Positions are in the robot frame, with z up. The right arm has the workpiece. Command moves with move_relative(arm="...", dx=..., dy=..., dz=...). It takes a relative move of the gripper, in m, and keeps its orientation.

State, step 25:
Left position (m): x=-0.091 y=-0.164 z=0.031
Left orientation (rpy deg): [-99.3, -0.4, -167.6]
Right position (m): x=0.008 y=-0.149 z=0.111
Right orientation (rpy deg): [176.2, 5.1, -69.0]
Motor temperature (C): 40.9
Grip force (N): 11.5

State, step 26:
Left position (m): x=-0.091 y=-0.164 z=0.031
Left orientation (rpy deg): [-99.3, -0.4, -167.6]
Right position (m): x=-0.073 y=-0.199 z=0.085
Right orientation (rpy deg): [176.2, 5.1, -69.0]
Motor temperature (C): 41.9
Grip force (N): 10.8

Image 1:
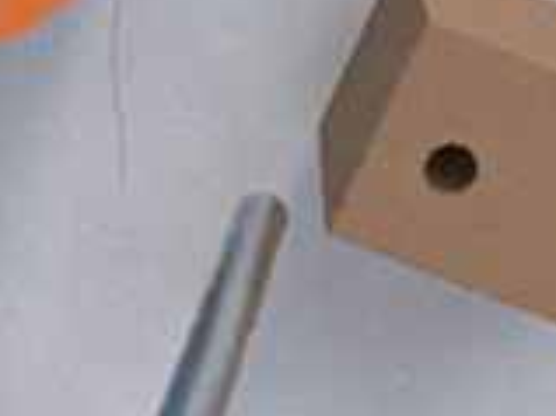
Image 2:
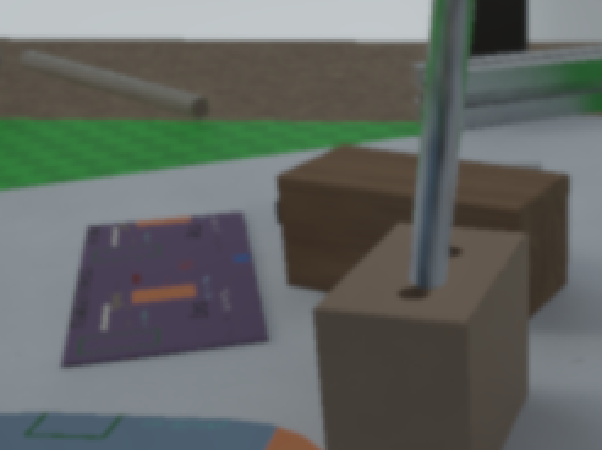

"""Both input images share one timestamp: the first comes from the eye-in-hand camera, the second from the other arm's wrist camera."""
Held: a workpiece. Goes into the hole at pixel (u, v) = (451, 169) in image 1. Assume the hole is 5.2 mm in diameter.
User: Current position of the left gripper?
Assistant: x=-0.091 y=-0.164 z=0.031
